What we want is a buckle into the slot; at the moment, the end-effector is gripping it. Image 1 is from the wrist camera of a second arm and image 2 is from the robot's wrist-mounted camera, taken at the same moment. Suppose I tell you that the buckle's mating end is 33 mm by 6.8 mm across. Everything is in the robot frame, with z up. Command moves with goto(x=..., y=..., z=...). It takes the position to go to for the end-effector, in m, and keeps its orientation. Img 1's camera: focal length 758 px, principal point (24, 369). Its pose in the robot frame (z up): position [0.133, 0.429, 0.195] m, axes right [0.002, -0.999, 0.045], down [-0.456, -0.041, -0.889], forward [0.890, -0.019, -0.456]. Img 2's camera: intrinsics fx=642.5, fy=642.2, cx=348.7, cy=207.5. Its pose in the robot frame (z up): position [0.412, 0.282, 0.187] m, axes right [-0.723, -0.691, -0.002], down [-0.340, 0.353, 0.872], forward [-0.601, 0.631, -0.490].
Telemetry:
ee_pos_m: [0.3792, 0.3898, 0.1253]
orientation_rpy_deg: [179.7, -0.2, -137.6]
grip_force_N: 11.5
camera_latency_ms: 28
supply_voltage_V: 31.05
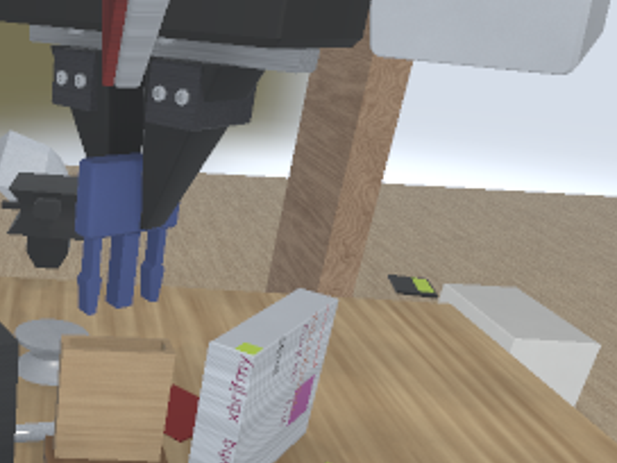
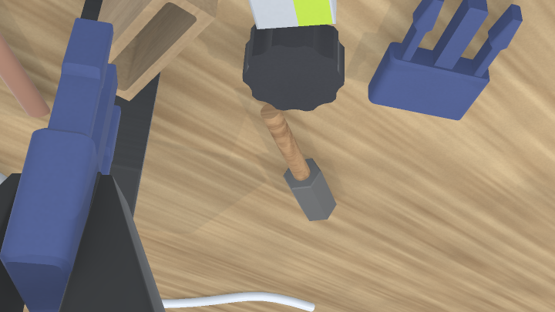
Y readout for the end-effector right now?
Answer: 0.3898
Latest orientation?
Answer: [179.7, -0.2, -137.6]
